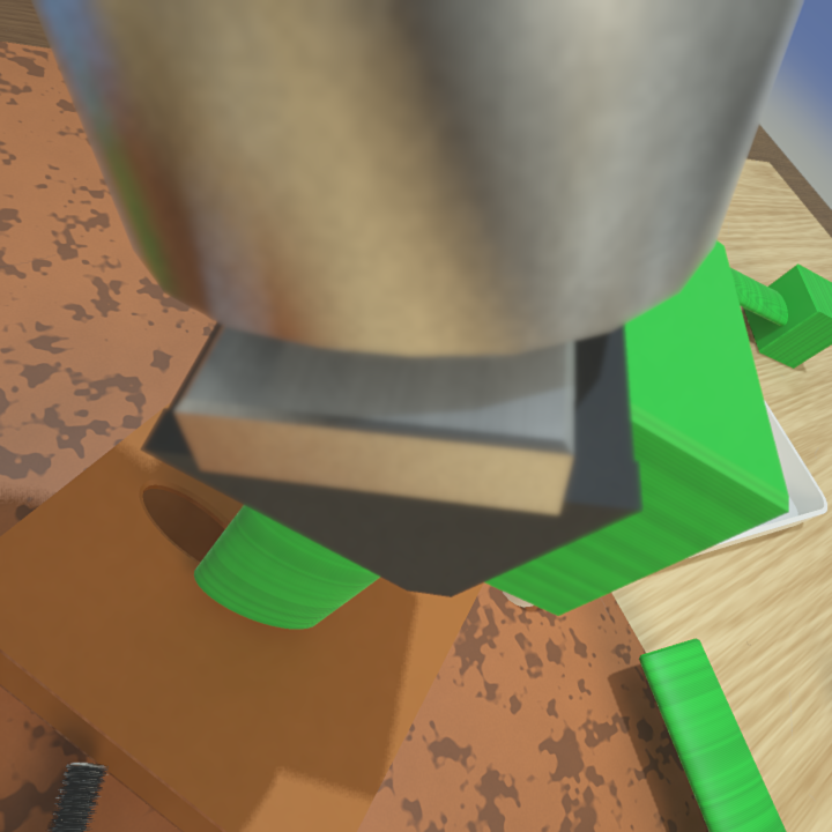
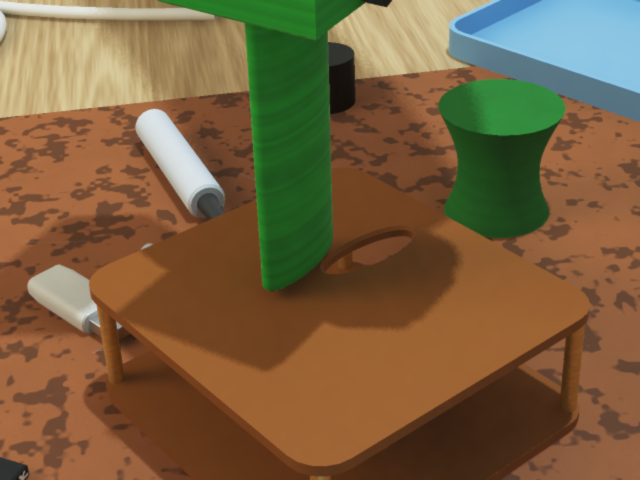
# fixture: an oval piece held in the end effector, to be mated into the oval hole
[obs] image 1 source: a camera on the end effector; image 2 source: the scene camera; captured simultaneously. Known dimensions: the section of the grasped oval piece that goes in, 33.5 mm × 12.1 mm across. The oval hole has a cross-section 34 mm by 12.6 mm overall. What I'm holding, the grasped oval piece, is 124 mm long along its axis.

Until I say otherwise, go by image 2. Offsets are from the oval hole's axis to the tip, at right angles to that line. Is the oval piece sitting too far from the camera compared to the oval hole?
No
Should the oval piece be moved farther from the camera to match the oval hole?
Yes
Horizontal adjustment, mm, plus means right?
21 mm
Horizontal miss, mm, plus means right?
-21 mm
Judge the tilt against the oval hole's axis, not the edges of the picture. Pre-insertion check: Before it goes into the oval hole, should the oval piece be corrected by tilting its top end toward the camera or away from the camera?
Its top end should be tilted 3° away from the camera.
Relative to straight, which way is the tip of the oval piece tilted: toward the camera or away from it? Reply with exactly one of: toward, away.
away
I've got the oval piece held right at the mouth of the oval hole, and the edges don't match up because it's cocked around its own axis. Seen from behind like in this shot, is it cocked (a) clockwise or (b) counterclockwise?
b
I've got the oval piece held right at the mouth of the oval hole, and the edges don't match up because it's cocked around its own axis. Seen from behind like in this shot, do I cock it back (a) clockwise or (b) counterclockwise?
a
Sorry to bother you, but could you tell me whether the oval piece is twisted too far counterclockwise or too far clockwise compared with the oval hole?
Counterclockwise
